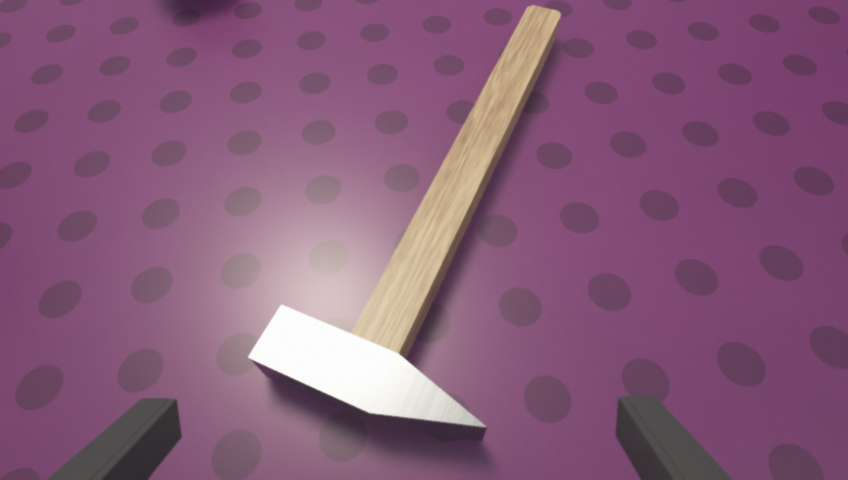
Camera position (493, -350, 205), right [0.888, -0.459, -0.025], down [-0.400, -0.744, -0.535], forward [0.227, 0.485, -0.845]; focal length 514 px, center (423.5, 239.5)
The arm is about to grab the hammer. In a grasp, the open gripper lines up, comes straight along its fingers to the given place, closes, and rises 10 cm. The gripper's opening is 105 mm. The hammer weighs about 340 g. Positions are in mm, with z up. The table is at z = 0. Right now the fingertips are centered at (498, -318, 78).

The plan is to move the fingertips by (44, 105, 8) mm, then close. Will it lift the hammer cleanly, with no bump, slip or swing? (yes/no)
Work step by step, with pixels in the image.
Open fingertips: (226, 76) and (530, 71)
Their height above the table: 86 mm
Way in: clear.
Between the pads: nothing. They close 84 mm to the side of it.
Answer: no

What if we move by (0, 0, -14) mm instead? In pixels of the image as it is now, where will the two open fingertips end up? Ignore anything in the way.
(202, 430) and (600, 428)
